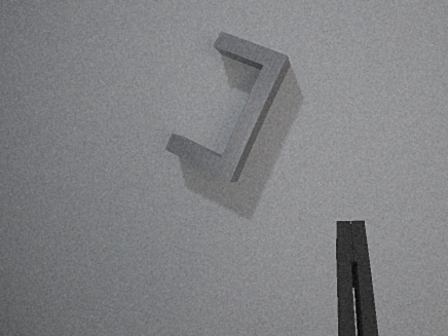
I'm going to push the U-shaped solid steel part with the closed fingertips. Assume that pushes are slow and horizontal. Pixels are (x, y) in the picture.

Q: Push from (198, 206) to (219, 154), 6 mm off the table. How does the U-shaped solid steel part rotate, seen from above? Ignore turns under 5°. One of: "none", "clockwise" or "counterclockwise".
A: none
